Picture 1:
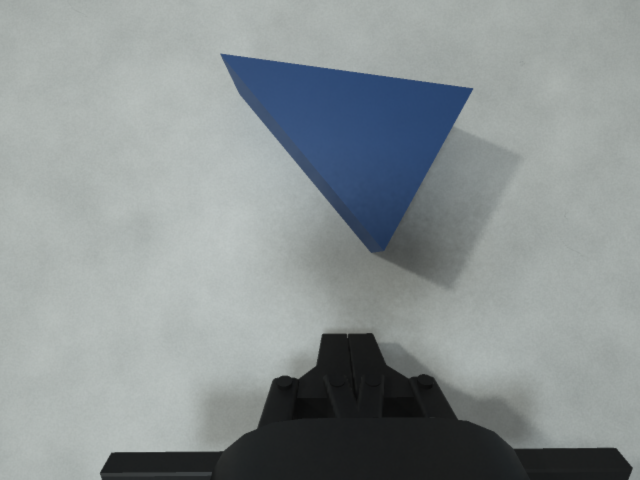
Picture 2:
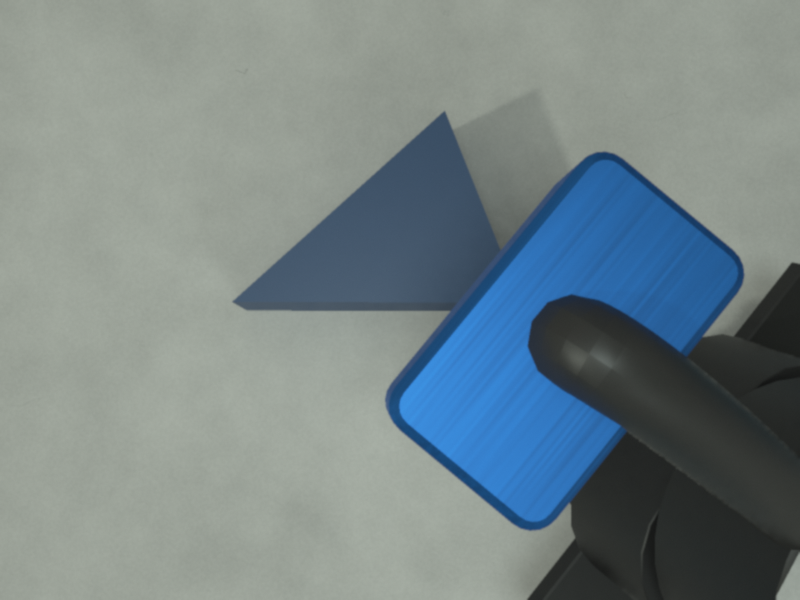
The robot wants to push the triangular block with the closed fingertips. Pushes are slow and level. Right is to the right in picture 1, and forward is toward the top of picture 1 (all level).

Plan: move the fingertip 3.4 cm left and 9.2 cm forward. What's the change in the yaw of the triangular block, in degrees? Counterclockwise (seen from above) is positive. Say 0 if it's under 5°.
-11

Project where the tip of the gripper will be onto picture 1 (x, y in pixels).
[256, 102]

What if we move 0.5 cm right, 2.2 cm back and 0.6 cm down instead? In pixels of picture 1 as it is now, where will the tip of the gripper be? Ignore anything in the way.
[358, 406]

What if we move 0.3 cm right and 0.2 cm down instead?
[356, 348]
